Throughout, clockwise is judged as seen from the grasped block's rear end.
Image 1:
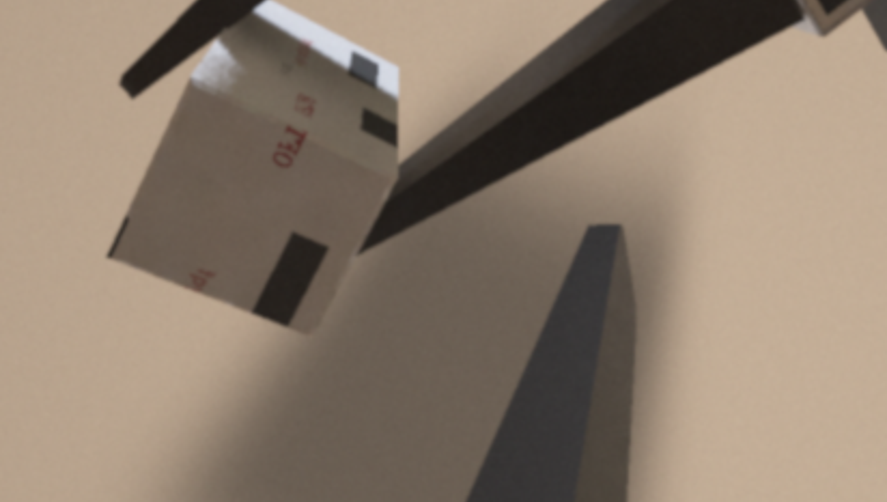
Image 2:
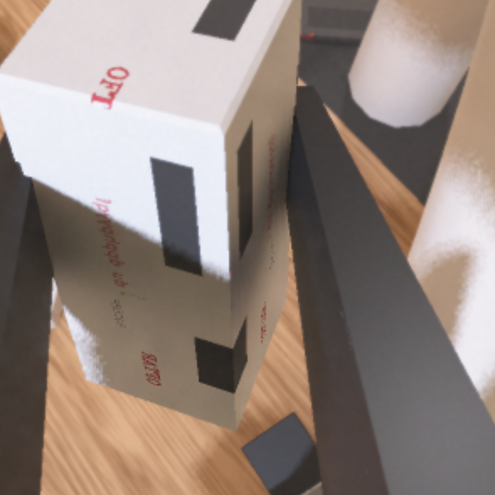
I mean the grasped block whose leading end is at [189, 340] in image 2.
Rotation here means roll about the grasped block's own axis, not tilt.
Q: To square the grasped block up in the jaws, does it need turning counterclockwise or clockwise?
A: counterclockwise

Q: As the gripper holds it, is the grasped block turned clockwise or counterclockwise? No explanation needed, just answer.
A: clockwise
